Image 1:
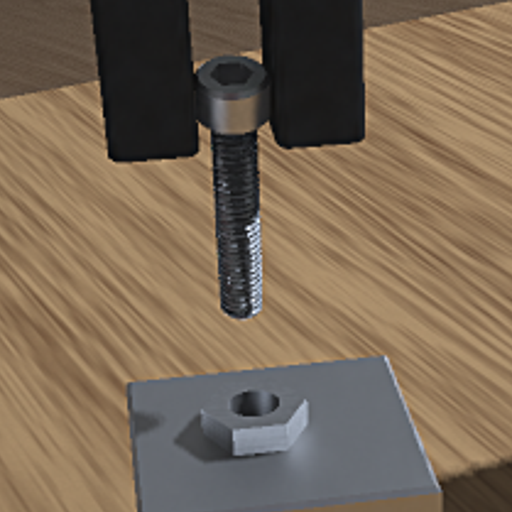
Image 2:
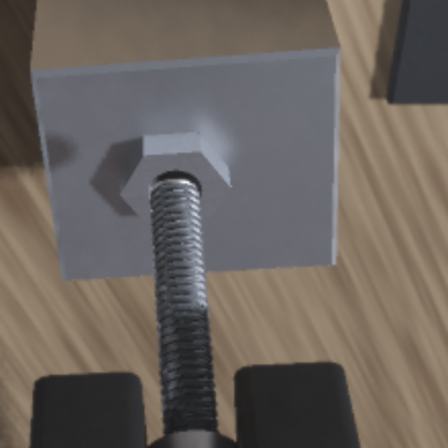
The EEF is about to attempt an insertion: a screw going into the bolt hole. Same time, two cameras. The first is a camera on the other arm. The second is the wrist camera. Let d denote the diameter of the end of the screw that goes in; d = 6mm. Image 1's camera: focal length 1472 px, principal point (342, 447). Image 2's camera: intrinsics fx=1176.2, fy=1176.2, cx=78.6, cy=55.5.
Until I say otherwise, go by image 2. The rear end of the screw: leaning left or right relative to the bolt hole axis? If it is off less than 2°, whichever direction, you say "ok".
ok
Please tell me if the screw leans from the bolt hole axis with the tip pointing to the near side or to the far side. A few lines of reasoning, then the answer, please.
If it were straight, the screw would be seen about 40° from end-on
It's seen about 55° from end-on
Its rear end leans 55 - 40 = 15° to the far side, so its tip points to the near side
=> near side
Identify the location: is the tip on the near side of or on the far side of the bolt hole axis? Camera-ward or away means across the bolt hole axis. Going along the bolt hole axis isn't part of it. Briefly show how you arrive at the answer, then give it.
Image 2: tip at (173, 191), bolt hole at (175, 191)
Image 1: tip at (241, 306), bolt hole at (254, 403)
Let g be the gap along the axis, d the offset away from image 2's camera, and s the offset to the right in image 2
s ≈ -0.2 mm
In image 2 it looks 0.1 mm out along the axis: 0.64 g + 0.77 d = 0.1
In image 1 it looks 13.5 mm out along the axis: 0.86 g - 0.51 d + 0.04 s = 13.5
Solving: g = 10.6 mm, d = -8.7 mm
=> near side
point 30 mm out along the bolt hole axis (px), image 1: (240, 199)
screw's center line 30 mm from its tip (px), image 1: (233, 124)
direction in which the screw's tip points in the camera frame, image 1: [-0.02, 0.68, 0.74]
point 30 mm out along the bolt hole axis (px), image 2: (187, 367)
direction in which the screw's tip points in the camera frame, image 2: [-0.01, -0.75, 0.66]
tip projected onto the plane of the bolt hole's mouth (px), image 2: (170, 138)
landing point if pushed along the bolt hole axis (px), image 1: (246, 372)
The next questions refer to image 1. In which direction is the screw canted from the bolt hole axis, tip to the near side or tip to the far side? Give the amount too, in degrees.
far side, 15°
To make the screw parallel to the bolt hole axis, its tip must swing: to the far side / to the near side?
near side
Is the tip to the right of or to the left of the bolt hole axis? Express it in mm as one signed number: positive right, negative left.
-0.8
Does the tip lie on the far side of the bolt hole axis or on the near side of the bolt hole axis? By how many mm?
far side, 8.7 mm
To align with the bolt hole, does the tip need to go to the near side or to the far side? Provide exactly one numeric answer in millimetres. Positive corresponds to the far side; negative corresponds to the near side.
-8.7
